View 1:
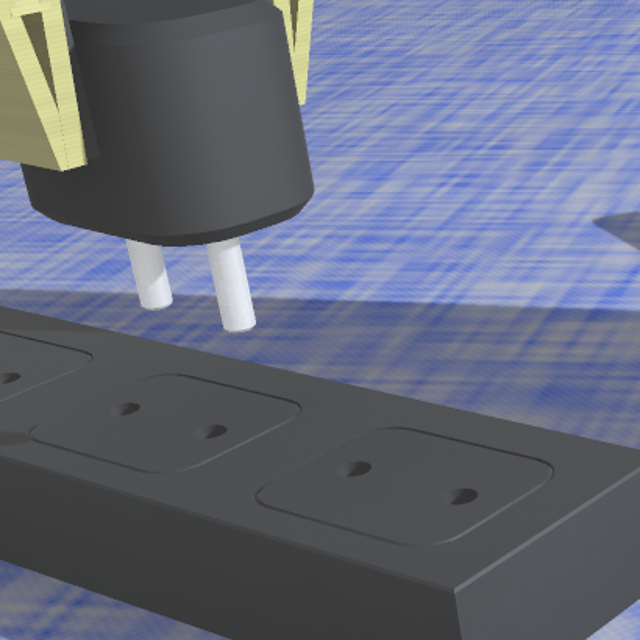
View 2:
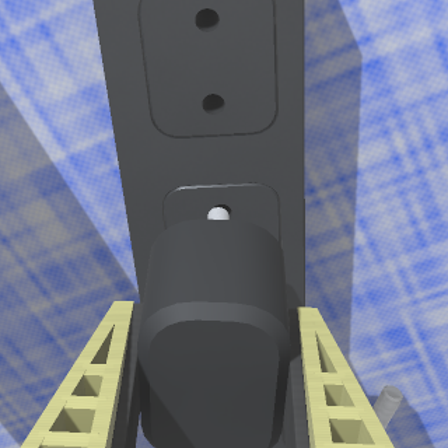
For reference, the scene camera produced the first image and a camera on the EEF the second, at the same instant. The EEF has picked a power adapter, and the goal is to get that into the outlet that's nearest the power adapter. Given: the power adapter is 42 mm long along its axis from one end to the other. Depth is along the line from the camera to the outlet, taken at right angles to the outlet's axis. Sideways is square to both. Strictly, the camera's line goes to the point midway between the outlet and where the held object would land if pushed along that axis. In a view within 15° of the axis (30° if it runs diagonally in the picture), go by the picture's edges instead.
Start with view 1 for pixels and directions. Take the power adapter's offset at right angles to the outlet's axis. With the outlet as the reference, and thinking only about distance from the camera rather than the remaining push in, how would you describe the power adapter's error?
Closer to the camera than the target
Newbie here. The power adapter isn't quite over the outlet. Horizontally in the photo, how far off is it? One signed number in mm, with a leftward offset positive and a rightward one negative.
-7.5 mm
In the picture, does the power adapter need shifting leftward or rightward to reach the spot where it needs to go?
It needs shifting leftward.
